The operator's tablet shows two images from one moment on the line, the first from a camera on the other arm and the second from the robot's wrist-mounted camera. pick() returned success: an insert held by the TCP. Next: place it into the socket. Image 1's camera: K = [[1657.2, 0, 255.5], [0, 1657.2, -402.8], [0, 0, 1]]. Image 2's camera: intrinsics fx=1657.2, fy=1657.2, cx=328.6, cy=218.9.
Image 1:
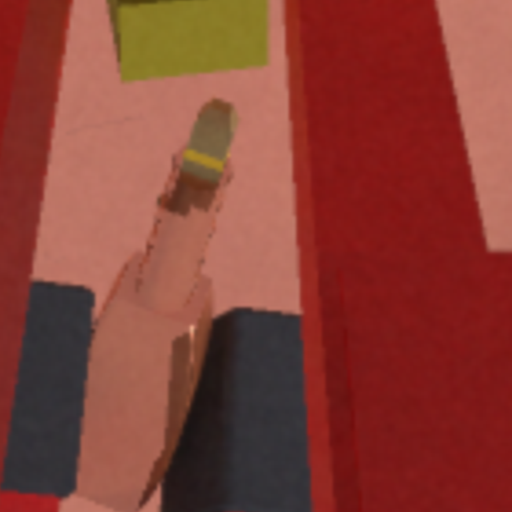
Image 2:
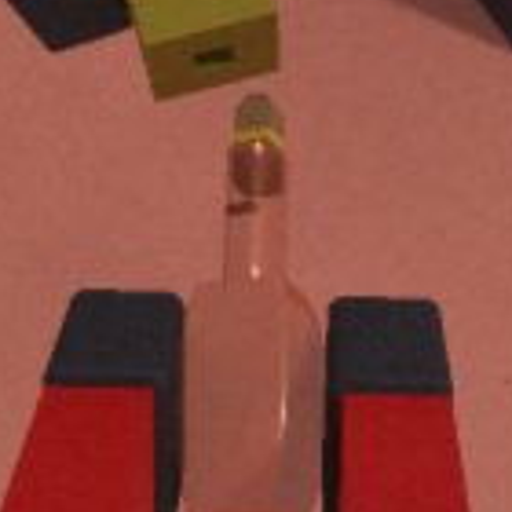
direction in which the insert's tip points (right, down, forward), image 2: [0.01, -0.93, 0.36]
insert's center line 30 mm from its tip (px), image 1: (131,393)
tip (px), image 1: (221,105)
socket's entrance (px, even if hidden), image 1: (185,34)

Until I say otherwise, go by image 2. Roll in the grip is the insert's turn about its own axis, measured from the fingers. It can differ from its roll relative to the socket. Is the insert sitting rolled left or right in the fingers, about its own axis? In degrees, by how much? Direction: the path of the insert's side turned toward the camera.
Can't tell exactly from this view: probably between 34.0° left and 6.0° right. A closer look or another angle would help.
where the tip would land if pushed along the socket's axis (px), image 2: (242,40)
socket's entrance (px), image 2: (214,58)
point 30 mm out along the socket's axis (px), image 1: (192,320)

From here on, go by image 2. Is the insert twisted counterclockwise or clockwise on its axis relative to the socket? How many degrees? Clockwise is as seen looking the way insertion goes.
Unclear from this view: probably between 7.0° clockwise and 32.0° counterclockwise. A closer look or another angle would help.

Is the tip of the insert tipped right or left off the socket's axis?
right

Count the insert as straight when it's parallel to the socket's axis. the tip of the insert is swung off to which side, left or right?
right

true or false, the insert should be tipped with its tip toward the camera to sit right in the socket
true
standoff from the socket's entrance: 6 mm
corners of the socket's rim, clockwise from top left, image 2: (193,54), (234,44), (235,62), (196,72)
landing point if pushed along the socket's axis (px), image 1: (220,45)
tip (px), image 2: (260,97)
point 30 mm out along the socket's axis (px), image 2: (304,355)

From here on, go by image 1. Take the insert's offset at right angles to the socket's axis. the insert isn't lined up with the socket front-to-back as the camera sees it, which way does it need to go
back, away from the camera

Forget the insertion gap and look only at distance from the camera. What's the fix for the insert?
Move it away from the camera.
